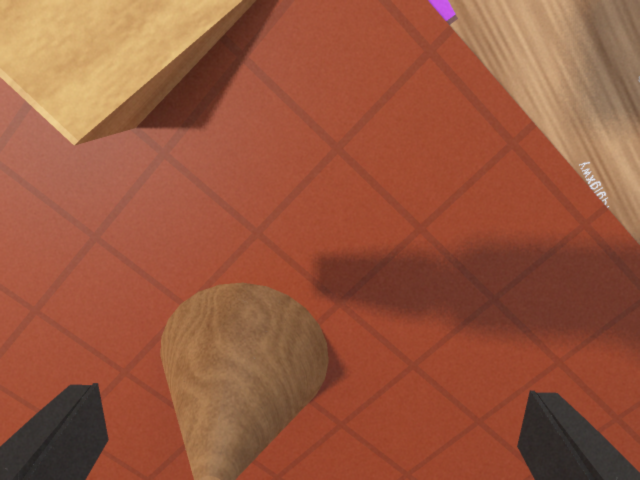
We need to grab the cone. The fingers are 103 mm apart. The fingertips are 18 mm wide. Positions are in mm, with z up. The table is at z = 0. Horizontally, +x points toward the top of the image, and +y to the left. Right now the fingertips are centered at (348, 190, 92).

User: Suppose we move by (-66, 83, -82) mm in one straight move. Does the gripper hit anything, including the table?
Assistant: Yes.

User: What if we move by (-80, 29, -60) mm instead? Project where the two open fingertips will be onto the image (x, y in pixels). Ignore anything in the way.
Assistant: (132, 460) and (368, 464)

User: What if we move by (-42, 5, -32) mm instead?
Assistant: (153, 442) and (450, 447)

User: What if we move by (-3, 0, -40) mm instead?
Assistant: (160, 333) and (469, 338)

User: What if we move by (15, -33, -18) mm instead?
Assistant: (248, 319) and (624, 326)
